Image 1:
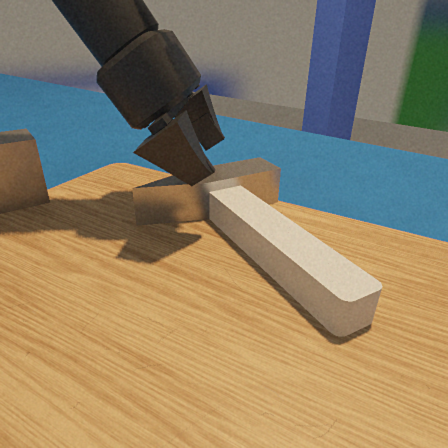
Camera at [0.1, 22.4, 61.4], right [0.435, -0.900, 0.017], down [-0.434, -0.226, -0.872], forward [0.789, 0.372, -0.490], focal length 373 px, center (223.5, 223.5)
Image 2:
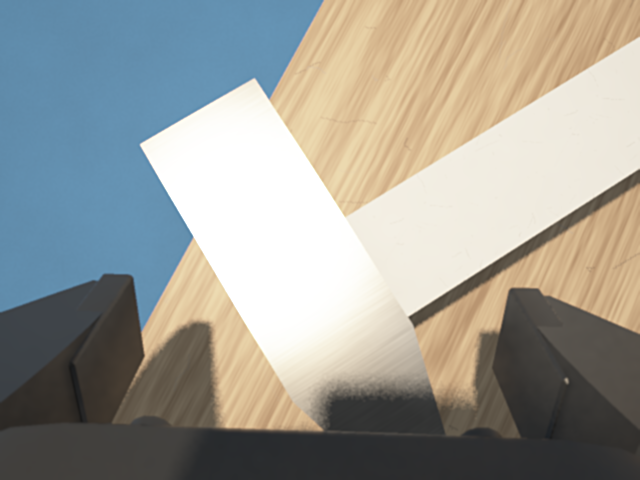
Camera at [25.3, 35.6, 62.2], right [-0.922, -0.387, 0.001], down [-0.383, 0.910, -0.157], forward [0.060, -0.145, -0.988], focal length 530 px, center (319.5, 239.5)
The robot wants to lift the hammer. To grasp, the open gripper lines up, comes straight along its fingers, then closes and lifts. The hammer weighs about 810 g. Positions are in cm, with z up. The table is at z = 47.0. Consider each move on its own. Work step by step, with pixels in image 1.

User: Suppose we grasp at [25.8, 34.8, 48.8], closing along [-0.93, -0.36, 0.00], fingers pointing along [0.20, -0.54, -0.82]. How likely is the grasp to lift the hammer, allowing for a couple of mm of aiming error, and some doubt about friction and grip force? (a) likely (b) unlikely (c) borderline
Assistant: Open fingertips: [217, 208] and [225, 172]
Their height above the table: 1.8 cm
Way in: a finger hits the hammer at [220, 201].
Answer: b

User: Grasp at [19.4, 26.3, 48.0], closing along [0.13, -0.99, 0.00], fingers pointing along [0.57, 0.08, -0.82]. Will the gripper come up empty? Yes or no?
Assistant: Open fingertips: [242, 251] and [360, 274]
Their height above the table: 1.0 cm
Way in: a finger hits the hammer at [374, 278].
Answer: Yes
